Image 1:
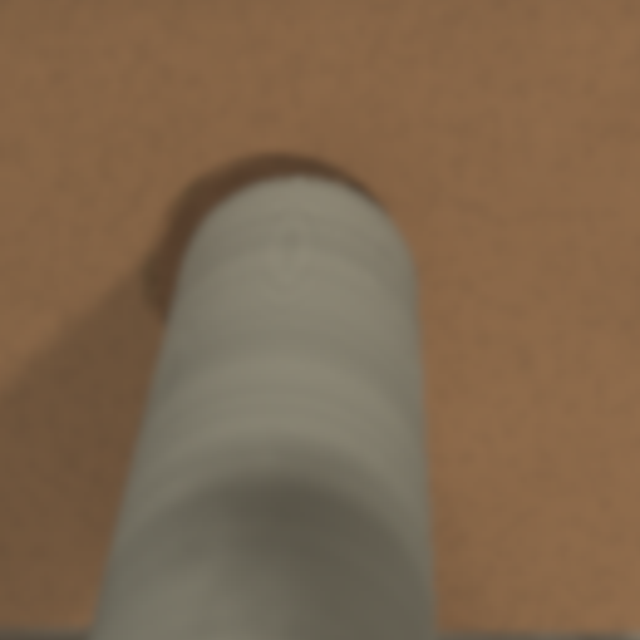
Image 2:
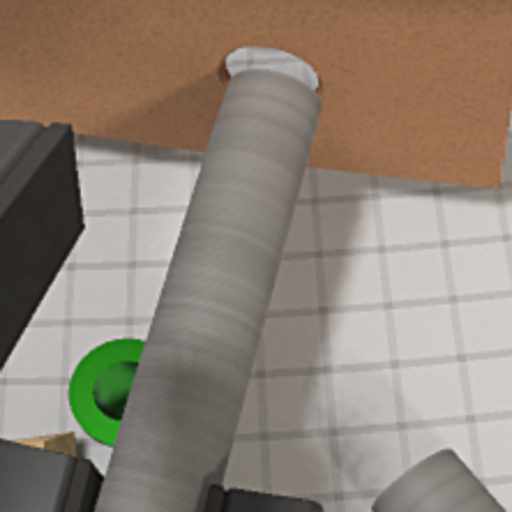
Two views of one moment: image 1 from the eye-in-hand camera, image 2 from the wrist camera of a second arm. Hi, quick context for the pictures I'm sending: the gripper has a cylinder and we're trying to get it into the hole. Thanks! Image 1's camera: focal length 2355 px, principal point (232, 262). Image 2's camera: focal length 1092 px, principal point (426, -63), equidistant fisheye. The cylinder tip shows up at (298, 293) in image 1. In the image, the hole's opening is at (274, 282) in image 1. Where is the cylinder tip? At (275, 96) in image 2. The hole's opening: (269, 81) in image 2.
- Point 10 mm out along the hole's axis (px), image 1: (277, 317)
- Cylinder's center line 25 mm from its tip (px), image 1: (285, 424)
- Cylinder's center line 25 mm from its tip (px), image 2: (237, 224)
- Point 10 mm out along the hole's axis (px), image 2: (257, 127)
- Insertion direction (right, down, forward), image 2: [0.12, -0.70, 0.70]
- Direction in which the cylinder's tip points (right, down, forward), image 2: [0.17, -0.75, 0.64]
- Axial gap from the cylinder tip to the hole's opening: 3.1 mm
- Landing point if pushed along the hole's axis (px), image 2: (278, 82)
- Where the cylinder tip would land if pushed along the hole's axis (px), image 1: (297, 282)

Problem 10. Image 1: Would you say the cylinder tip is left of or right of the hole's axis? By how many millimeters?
1.6 mm right

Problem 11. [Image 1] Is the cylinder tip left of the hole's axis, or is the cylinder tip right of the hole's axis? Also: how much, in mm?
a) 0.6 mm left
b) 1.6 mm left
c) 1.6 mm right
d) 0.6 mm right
c

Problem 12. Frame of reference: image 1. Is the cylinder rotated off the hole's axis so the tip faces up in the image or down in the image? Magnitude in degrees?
4.7° up

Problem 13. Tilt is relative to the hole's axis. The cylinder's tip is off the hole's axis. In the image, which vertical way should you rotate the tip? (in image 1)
Down

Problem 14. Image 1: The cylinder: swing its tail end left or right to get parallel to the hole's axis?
Right

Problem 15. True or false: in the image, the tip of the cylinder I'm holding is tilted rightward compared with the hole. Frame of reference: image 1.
True
